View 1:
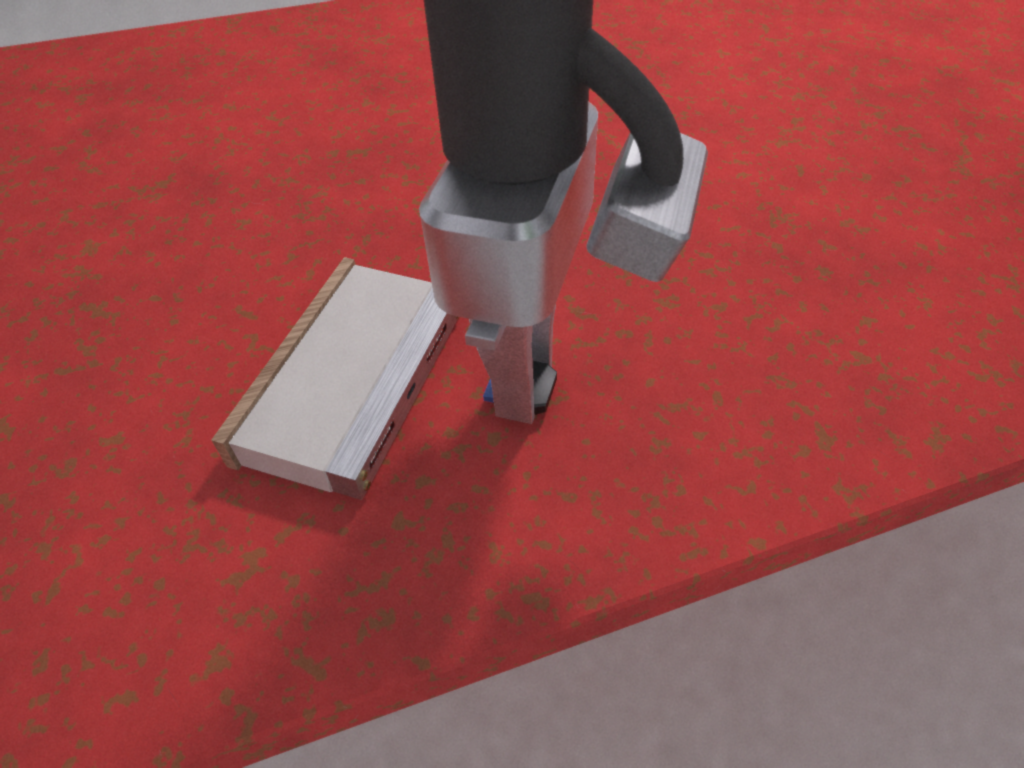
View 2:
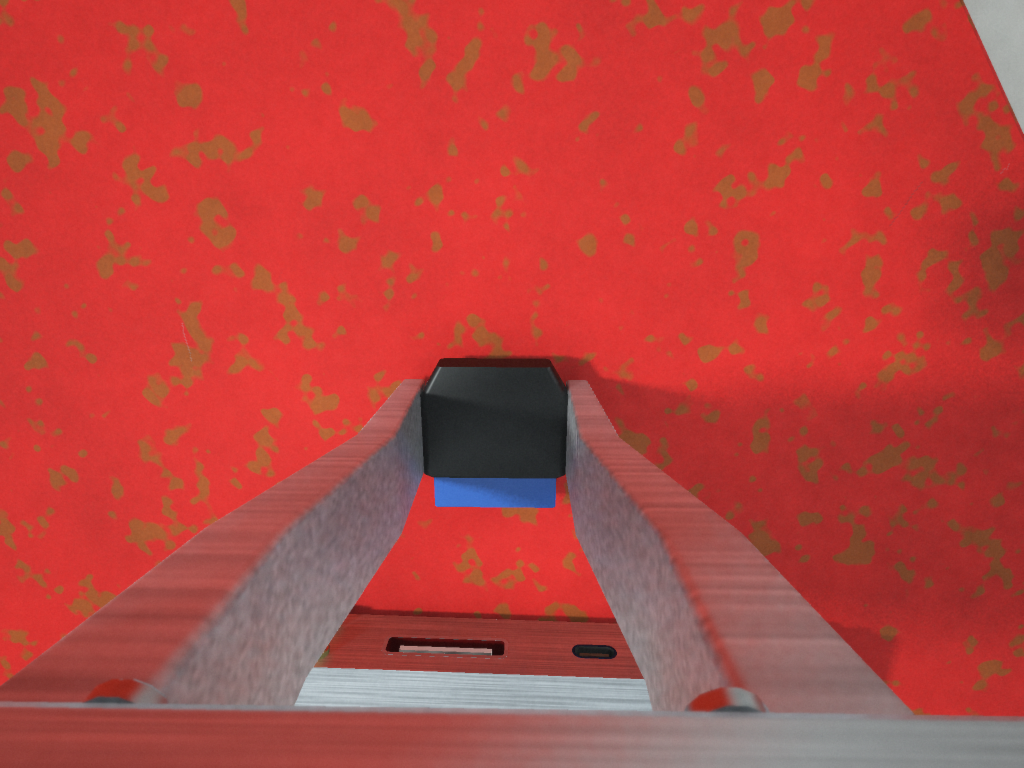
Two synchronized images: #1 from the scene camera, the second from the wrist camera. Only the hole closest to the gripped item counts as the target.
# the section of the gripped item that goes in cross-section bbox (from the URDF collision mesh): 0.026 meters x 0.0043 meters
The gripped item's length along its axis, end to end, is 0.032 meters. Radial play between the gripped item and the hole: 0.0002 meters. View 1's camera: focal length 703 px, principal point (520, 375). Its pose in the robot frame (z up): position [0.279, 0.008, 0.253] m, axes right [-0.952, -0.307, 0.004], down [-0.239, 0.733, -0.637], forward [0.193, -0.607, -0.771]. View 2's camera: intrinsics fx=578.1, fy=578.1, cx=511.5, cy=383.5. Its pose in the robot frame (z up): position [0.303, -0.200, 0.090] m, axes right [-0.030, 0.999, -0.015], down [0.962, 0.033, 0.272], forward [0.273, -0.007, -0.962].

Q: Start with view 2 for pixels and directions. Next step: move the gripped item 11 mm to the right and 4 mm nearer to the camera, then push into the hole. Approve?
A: No. That move goes the wrong way. Shift the gripped item 11 mm to the left and 4 mm nearer to the camera. Then push it straight in.
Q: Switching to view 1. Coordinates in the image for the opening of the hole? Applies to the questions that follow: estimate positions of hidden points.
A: (436, 342)
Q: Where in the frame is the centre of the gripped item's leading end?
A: (491, 379)
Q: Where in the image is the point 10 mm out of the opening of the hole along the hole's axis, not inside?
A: (454, 347)
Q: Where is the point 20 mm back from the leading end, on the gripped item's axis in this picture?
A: (528, 386)
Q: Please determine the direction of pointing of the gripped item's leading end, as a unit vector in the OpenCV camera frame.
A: [-0.96, -0.20, 0.20]
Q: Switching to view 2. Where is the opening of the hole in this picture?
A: (445, 646)
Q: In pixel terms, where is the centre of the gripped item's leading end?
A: (495, 502)
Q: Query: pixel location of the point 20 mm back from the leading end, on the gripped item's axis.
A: (494, 417)
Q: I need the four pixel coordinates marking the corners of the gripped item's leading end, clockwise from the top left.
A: (437, 497), (554, 498), (555, 508), (434, 507)
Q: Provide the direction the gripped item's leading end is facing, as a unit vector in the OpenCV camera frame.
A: [0.00, 0.95, 0.31]
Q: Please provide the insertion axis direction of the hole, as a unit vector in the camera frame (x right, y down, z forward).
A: [-0.03, 0.96, 0.27]
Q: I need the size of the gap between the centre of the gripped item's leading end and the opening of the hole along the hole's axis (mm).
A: 33 mm
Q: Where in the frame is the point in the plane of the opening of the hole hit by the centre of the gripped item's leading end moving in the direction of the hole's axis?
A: (492, 632)
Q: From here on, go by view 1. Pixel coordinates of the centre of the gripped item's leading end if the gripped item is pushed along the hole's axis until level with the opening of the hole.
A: (430, 363)
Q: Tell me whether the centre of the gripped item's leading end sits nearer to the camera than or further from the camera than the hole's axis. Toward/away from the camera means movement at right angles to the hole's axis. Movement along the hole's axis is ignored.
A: Nearer
